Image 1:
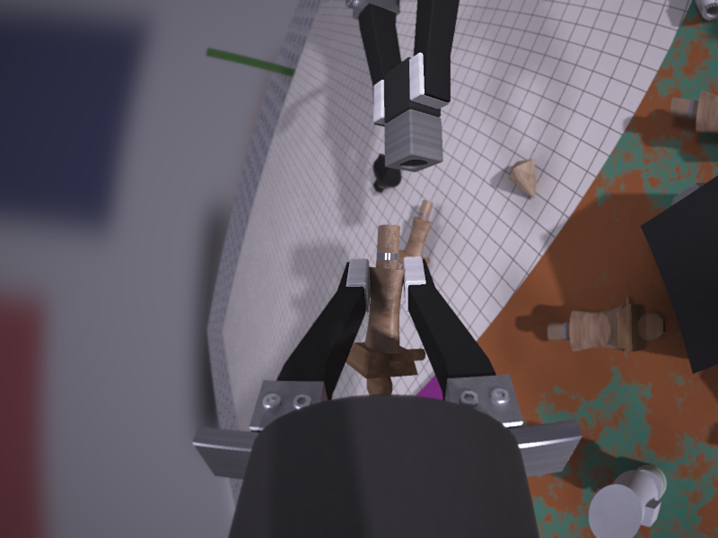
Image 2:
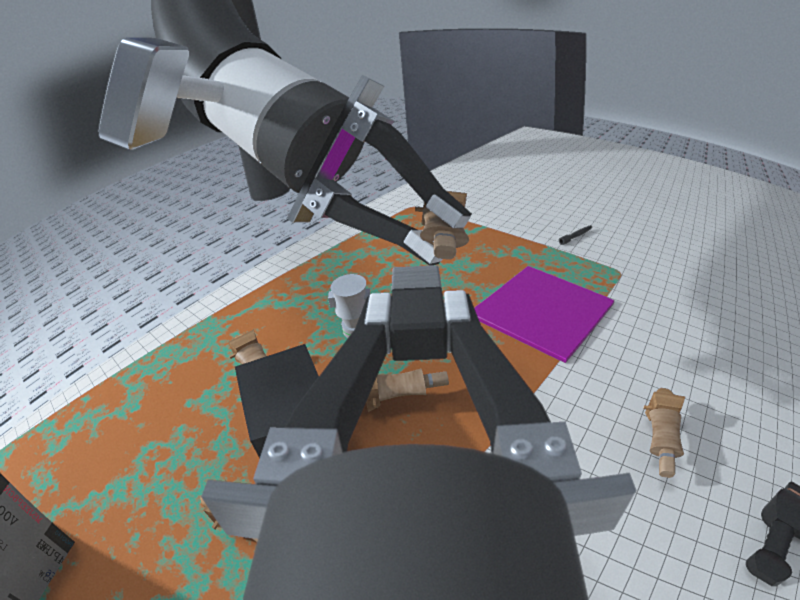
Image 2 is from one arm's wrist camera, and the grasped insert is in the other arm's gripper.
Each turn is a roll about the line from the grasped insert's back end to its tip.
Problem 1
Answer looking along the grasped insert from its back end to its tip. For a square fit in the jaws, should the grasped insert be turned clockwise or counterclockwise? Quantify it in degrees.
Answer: counterclockwise, 26°
